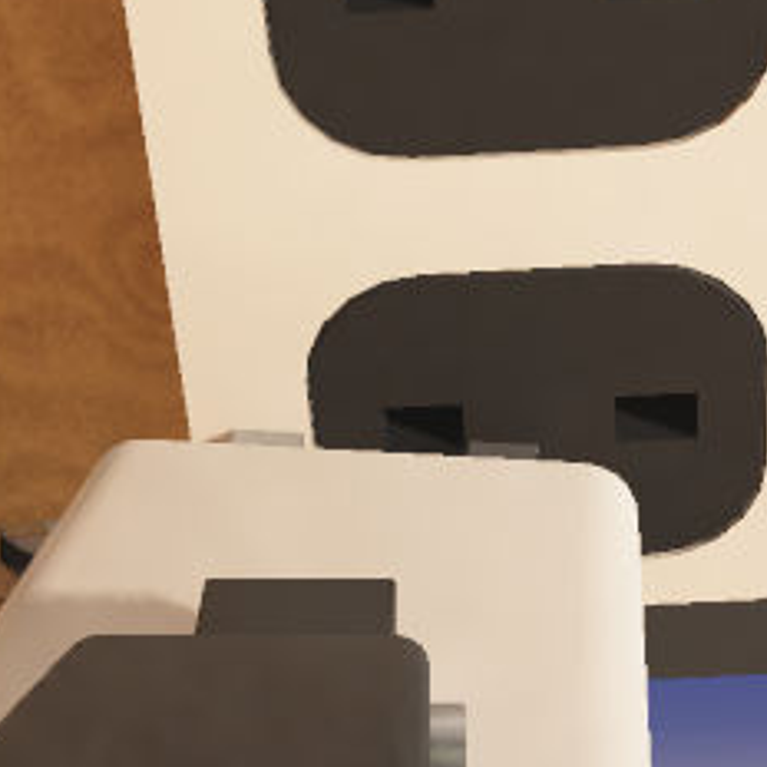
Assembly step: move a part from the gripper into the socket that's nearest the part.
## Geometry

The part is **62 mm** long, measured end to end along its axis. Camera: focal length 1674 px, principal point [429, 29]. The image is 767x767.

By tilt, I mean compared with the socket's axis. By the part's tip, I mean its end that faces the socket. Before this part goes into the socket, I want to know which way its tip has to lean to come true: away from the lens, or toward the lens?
Toward the lens
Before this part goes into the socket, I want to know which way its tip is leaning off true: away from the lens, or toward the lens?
Away from the lens
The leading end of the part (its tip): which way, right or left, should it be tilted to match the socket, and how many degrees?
Left, 5°
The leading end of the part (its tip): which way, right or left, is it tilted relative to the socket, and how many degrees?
Right, 5°
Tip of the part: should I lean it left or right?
Left.
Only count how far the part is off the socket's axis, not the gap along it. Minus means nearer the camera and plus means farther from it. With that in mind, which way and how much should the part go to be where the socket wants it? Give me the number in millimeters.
-1.7 mm
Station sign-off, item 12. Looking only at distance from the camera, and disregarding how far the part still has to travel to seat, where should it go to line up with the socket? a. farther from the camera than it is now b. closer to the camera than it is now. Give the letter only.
b
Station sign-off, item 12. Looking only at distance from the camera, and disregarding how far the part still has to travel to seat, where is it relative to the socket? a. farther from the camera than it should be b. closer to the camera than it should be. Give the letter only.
a
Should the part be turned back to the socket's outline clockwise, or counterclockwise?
counterclockwise
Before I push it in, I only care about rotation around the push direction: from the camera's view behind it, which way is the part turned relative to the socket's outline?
Clockwise
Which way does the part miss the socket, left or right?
left
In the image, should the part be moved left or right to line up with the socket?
Right
